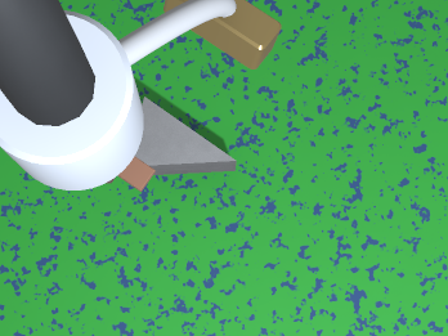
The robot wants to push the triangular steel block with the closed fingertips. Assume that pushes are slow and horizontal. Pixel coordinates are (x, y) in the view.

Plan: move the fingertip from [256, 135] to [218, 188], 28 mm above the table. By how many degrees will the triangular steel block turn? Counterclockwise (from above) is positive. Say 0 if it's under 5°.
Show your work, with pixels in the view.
In the view, it goes mostly down.
The center of mass is at [169, 146].
The push's line passes right of the center of mass.
Pushing down, right of the center of mass, turns it clockwise.
Answer: -27
